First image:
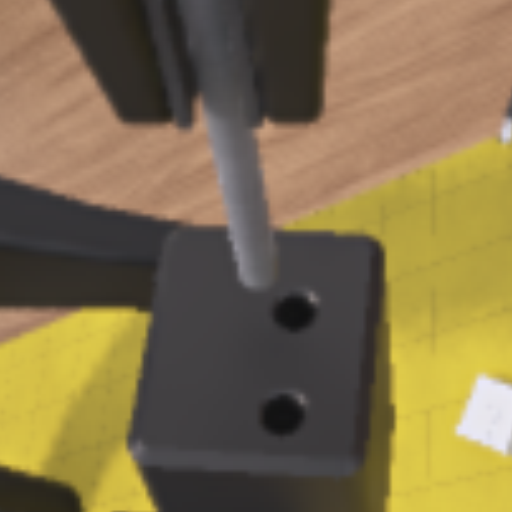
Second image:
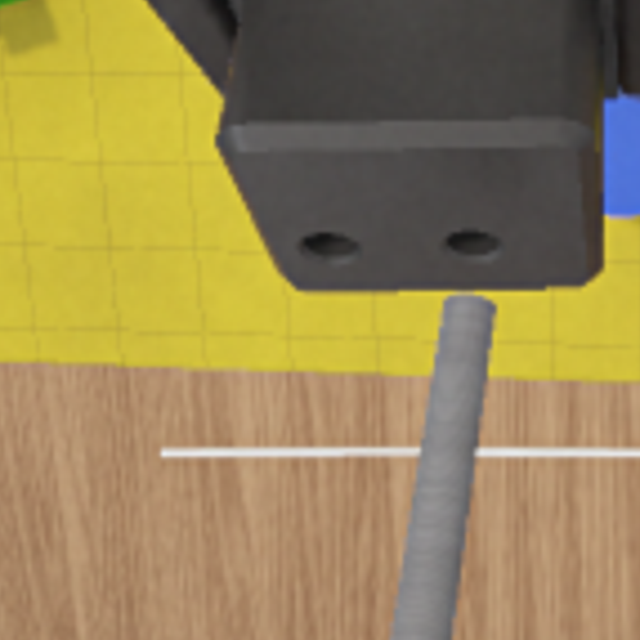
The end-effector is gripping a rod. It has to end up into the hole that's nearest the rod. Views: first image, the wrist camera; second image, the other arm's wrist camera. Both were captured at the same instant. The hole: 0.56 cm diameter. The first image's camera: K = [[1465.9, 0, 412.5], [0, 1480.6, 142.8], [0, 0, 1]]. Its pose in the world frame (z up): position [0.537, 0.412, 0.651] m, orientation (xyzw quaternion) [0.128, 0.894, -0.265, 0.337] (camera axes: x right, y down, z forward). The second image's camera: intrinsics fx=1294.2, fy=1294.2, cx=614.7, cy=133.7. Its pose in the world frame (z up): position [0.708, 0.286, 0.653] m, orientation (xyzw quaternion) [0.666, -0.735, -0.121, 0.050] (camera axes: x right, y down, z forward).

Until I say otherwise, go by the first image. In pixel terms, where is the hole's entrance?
[295, 309]
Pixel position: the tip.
[259, 271]
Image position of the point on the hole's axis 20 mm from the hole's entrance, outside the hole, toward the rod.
[282, 235]
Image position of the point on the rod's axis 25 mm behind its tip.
[242, 182]
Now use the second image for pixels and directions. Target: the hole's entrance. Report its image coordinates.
[472, 247]
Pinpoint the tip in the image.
[470, 305]
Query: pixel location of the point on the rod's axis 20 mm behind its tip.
[440, 506]
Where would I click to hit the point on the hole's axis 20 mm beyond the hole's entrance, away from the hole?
[461, 428]
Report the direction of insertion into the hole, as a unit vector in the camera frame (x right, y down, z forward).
[-0.01, -0.82, 0.57]
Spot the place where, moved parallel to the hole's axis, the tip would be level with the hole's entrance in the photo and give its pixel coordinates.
[475, 226]
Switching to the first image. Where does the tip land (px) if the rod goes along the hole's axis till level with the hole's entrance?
[266, 303]
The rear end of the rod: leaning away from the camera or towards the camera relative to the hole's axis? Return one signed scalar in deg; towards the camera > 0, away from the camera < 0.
5
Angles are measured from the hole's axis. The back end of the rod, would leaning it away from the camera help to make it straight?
Yes
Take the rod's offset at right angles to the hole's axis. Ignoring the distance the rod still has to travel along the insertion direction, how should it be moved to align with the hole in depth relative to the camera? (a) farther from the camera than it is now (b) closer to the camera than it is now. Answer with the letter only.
b
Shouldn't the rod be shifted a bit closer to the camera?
Yes
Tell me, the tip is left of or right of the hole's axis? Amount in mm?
4 mm left
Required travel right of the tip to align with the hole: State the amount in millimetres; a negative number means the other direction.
4
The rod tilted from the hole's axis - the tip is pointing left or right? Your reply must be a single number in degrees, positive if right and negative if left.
0
